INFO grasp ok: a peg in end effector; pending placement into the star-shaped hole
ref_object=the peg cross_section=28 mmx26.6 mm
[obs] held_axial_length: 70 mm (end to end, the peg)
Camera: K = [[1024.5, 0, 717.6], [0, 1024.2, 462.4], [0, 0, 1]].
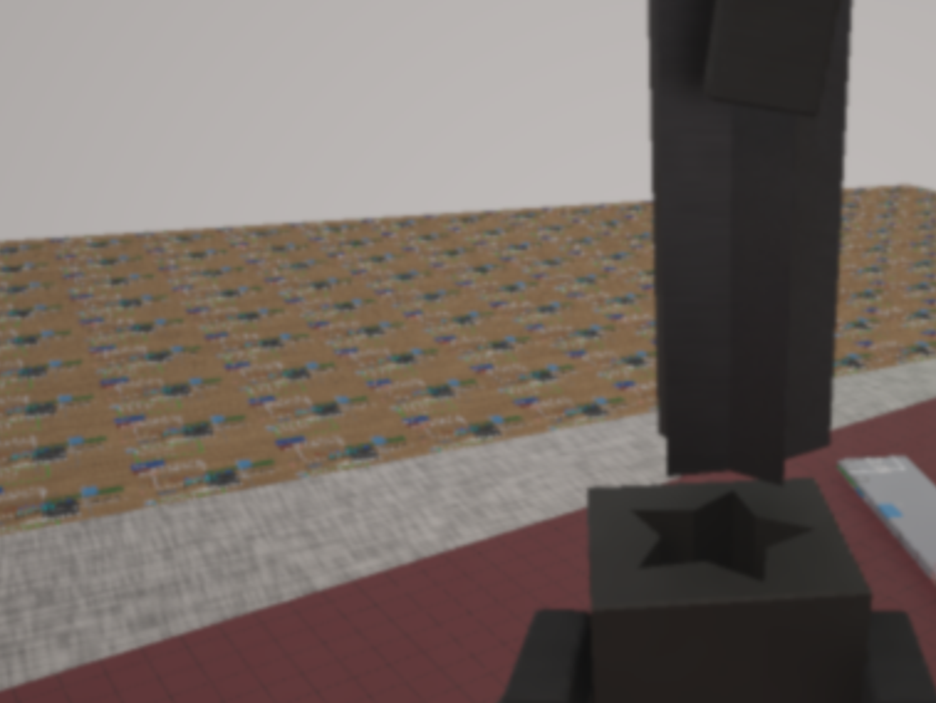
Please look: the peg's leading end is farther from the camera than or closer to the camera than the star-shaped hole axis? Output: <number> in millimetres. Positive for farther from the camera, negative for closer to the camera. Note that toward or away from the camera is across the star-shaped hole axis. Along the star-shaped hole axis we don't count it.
13.4

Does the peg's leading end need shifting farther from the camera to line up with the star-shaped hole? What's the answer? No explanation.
no

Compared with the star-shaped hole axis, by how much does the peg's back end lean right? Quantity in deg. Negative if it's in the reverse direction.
-1

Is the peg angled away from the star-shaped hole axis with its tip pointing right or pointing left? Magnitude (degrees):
right, 1°
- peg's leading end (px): (738, 450)
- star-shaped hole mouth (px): (716, 533)
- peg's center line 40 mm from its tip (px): (740, 188)
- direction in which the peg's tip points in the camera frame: [0.00, 0.91, 0.41]
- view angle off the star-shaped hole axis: 61°
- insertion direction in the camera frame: [-0.01, 0.91, 0.42]
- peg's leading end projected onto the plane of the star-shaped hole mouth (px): (737, 494)
